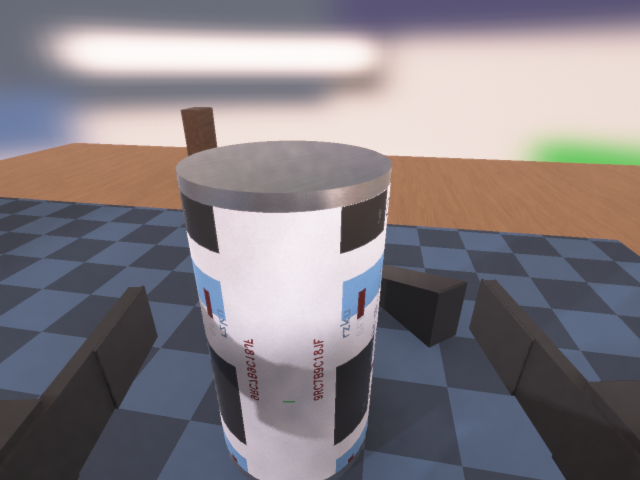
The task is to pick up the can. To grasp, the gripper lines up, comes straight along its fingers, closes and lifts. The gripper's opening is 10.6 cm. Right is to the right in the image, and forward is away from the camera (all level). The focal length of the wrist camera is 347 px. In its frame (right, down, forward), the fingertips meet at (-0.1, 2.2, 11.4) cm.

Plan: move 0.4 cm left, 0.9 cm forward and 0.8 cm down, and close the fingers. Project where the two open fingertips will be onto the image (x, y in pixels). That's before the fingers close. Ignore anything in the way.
(157, 314) and (449, 308)

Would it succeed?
Yes
